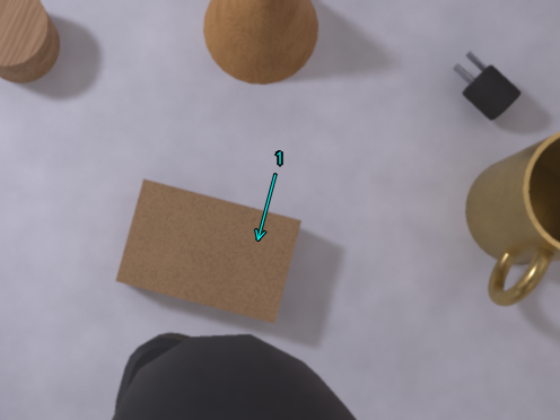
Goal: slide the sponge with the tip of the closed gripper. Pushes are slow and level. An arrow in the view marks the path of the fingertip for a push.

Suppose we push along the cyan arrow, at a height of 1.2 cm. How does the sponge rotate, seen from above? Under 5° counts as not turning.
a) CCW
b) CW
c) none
b
